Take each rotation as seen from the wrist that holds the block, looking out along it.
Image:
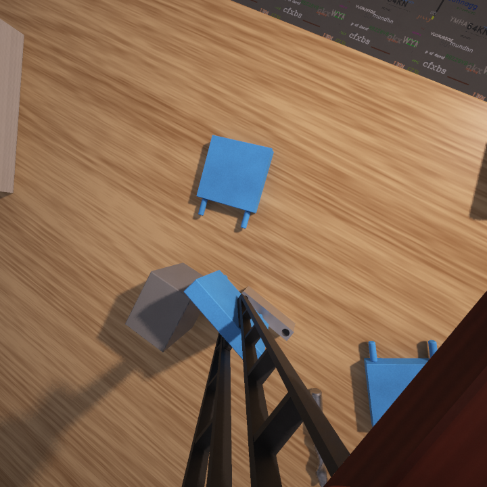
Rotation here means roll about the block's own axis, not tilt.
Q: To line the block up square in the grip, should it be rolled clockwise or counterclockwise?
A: Counterclockwise
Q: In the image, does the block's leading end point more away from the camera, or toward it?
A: Away
